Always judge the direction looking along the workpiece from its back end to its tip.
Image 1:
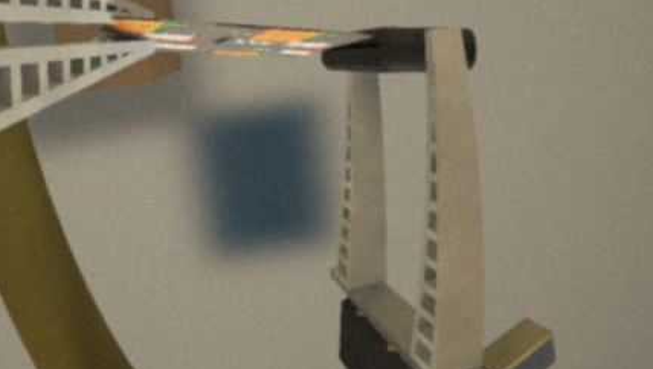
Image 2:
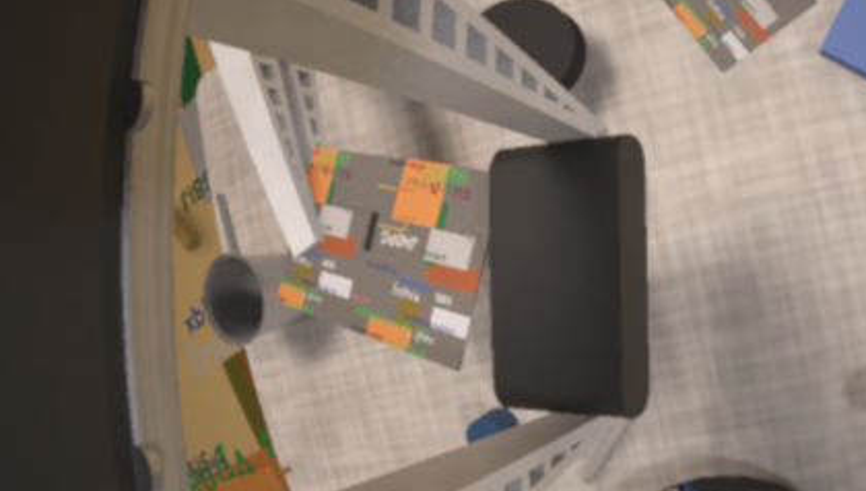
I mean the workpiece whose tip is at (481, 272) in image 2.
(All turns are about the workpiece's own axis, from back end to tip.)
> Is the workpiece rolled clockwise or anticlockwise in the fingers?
anticlockwise
